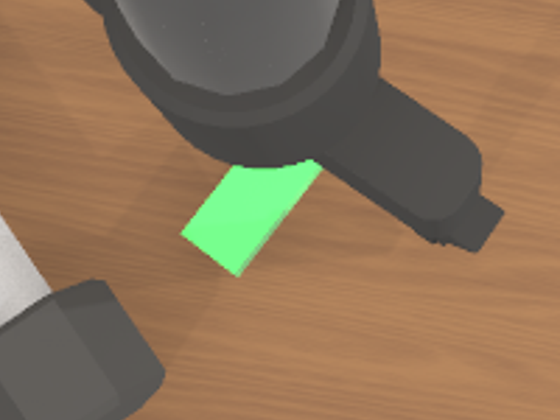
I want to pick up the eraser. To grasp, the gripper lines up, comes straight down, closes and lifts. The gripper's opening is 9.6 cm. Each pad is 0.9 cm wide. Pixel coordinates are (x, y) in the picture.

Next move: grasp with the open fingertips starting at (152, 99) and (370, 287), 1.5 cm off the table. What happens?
The fingers miss it, and close on air.
